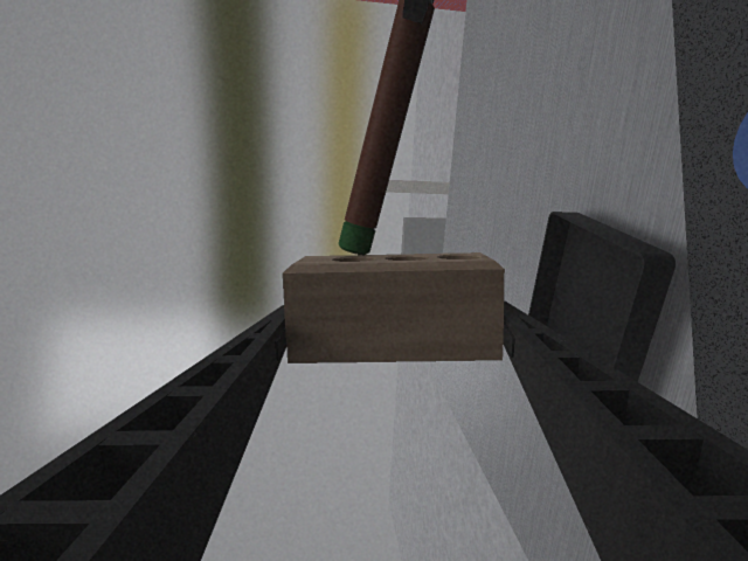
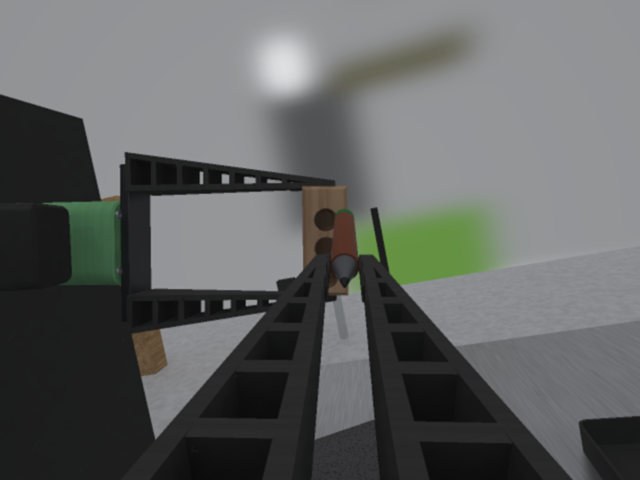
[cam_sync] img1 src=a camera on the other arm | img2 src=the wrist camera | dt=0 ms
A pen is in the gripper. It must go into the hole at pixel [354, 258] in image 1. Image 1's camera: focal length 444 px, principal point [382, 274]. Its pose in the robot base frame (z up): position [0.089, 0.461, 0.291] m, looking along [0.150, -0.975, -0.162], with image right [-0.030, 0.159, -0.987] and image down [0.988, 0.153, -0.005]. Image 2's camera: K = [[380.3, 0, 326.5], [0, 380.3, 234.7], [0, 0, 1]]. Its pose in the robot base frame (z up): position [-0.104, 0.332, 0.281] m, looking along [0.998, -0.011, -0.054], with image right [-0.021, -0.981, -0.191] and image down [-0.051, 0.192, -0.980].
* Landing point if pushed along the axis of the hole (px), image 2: [344, 217]
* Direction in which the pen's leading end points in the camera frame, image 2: [0.04, -0.28, 0.96]
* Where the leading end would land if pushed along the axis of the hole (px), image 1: [353, 255]
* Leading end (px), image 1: [353, 250]
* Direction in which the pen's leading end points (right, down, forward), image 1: [-0.26, 0.94, 0.21]

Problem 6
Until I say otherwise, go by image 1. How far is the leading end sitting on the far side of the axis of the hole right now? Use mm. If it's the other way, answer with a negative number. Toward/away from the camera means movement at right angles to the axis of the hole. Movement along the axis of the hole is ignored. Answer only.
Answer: 10.2
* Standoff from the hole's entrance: 1.3 mm
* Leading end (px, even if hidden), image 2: [344, 217]
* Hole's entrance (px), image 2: [325, 220]
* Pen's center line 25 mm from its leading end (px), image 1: [373, 174]

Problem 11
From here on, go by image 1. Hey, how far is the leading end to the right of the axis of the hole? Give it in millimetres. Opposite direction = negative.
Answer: -0.2

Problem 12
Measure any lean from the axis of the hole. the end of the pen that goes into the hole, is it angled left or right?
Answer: left

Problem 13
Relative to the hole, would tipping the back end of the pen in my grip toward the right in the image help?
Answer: No
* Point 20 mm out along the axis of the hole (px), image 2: [326, 218]

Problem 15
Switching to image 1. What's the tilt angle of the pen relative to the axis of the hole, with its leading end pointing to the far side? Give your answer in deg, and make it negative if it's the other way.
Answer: 4.8
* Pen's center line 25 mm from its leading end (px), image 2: [344, 230]

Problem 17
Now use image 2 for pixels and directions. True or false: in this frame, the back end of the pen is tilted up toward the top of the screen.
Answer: False

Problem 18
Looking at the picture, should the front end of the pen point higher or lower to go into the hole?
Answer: lower
